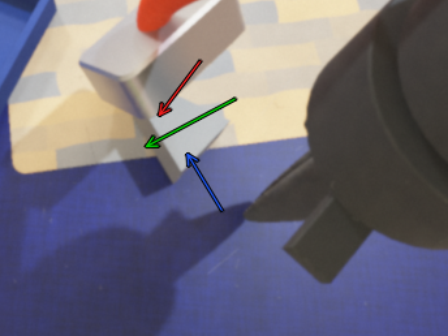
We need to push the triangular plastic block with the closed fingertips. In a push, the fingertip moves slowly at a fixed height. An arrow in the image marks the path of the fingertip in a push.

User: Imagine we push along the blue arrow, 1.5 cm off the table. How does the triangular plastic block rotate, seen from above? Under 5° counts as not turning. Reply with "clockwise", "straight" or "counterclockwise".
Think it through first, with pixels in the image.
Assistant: The push goes from [221, 210] to [187, 154].
In the image, it goes mostly up.
The center of mass is at [171, 128].
The push's line passes through the center of mass.
Pushing up, through the center of mass, slides it with almost no turn.
Answer: straight
